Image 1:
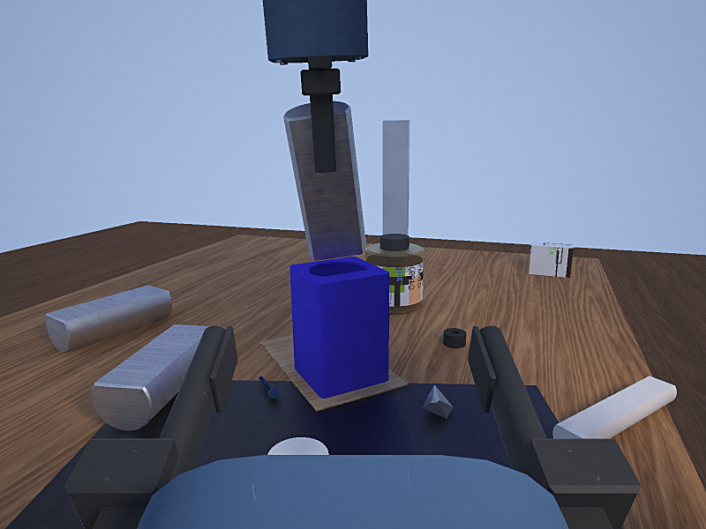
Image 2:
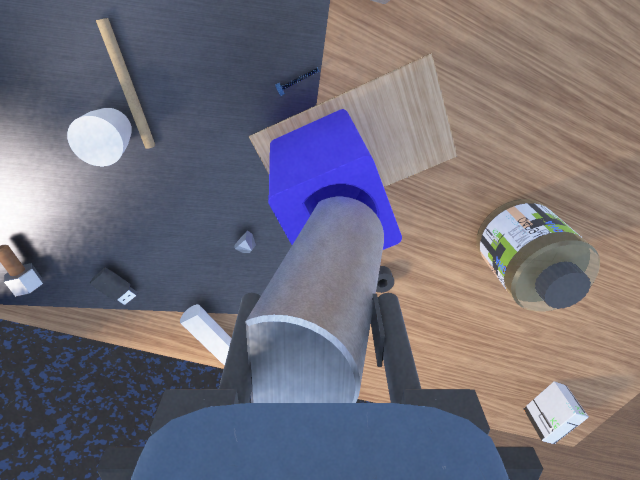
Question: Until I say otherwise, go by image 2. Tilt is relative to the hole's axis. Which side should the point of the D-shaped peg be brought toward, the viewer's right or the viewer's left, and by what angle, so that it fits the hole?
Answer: The viewer's left, 14.7°
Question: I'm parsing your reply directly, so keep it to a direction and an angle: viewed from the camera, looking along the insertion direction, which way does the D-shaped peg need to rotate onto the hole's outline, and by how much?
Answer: counterclockwise 23.5°
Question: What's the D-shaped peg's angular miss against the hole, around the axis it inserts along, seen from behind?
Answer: 23.5 degrees clockwise
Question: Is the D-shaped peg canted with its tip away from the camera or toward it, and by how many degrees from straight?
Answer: Tip away from the camera, 11.3°
